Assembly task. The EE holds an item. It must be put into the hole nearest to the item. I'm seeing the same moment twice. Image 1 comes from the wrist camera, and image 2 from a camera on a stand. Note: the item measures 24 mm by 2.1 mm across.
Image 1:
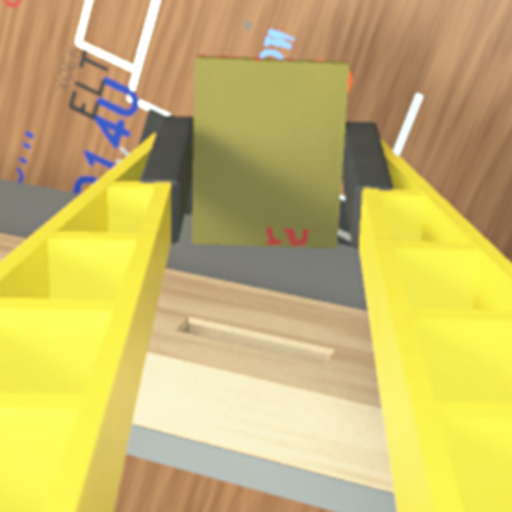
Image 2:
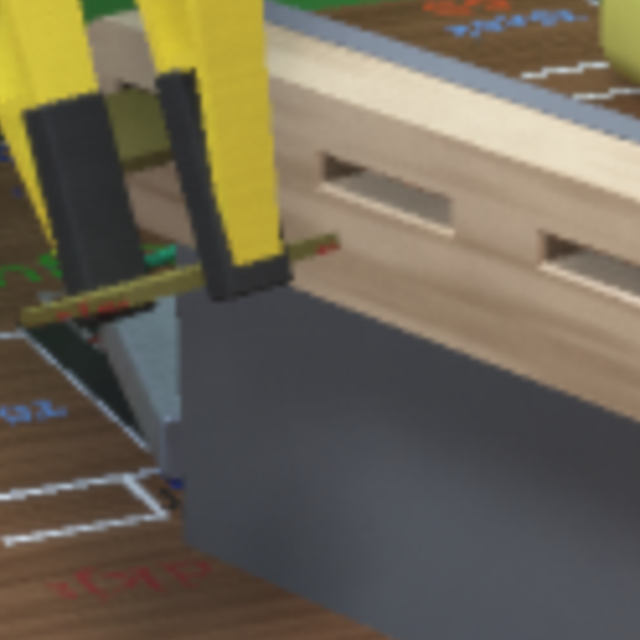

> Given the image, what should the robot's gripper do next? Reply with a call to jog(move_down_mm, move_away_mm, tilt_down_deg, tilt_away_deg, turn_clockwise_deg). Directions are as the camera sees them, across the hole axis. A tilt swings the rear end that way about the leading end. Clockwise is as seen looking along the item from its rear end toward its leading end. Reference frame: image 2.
jog(-3.7, -1.4, 0, 0, 21)
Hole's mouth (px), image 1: (254, 340)
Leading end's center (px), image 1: (264, 244)
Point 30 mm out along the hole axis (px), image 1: (259, 174)
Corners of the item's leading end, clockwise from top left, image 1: (192, 238), (336, 243), (336, 249), (191, 244)
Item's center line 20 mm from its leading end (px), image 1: (269, 131)
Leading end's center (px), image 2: (284, 251)
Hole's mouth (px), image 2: (383, 193)
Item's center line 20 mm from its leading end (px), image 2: (153, 287)
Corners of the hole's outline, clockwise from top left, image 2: (318, 155), (449, 202), (449, 231), (318, 184)
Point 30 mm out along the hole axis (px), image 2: (191, 245)
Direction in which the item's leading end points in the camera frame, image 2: [0.81, -0.24, 0.53]
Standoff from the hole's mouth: 1.6 cm
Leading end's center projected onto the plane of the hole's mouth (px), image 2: (384, 224)
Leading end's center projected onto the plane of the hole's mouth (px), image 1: (261, 328)

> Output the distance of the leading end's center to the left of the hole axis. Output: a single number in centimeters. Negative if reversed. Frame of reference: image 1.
-0.1

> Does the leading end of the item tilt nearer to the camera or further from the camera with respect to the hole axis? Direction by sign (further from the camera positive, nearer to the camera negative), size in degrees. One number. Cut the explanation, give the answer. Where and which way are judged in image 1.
0
